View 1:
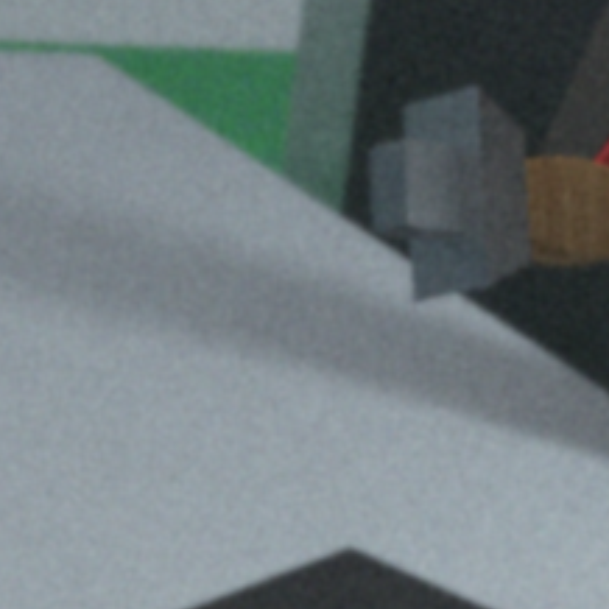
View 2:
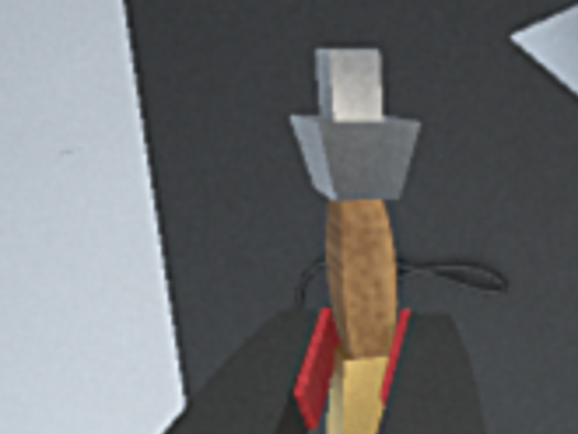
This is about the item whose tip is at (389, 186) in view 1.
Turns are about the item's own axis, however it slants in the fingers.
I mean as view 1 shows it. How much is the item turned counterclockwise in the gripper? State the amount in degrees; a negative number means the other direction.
27
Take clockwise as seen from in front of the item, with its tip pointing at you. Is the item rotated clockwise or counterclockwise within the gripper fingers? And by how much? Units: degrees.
Counterclockwise, 27°
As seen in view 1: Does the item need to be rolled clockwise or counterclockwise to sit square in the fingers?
Clockwise
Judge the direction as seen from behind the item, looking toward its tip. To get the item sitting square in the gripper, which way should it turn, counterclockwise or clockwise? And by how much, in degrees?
Counterclockwise, 27°
